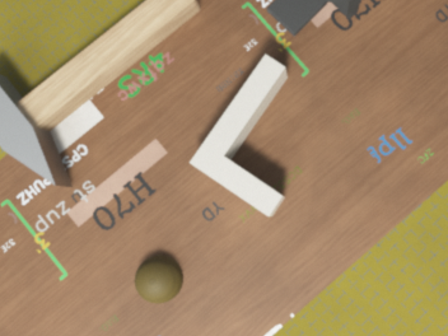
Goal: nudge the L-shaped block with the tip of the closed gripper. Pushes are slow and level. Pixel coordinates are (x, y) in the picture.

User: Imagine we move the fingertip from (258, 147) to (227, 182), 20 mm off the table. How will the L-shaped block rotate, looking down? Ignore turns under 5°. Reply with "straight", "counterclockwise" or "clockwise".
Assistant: clockwise
